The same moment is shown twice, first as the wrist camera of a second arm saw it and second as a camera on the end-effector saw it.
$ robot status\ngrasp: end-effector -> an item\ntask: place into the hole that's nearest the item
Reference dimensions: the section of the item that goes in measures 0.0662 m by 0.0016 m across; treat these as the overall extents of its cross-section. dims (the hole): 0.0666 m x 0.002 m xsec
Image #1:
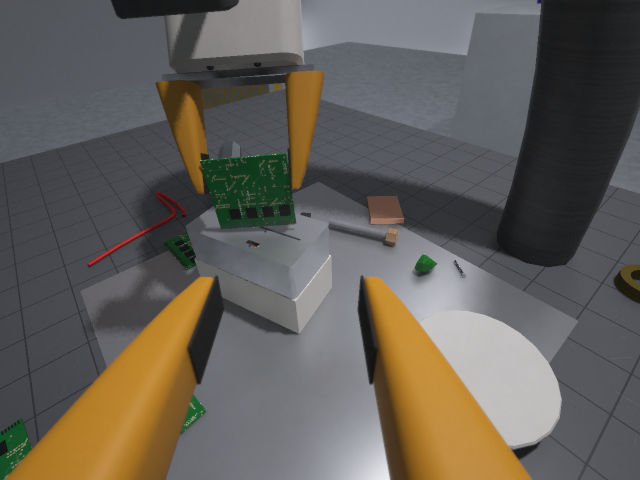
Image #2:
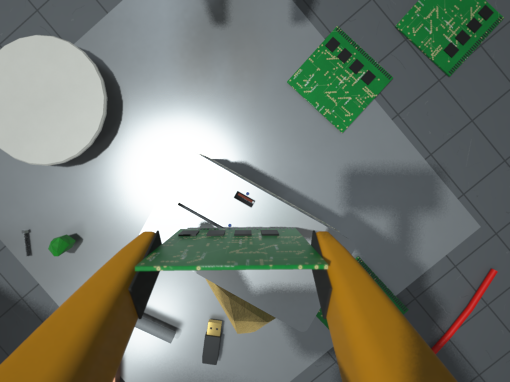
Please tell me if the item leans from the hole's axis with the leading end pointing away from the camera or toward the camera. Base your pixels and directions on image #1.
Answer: Toward

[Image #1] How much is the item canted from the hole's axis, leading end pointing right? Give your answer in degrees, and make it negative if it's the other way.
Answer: 2

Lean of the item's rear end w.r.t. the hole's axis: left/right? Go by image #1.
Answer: Left

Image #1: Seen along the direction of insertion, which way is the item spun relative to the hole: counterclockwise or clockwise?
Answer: It's spun counterclockwise.

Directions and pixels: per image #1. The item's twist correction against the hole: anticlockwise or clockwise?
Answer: The twist correction is clockwise.

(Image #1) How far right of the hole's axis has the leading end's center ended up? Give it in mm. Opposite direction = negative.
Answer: -7.5
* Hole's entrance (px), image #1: (268, 229)
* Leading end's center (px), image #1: (258, 226)
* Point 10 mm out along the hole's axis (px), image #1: (266, 220)
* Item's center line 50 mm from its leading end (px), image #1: (246, 174)
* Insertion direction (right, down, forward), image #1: [0.05, 0.80, 0.60]
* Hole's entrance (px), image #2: (226, 230)
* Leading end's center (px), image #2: (238, 229)
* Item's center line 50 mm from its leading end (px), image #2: (234, 255)
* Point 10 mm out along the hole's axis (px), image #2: (224, 234)
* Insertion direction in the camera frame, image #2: [0.01, -0.04, 1.00]
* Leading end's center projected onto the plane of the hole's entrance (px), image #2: (238, 228)
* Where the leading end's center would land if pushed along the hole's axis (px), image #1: (259, 230)

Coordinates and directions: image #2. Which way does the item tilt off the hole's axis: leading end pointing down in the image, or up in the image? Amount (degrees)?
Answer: Up, 1°
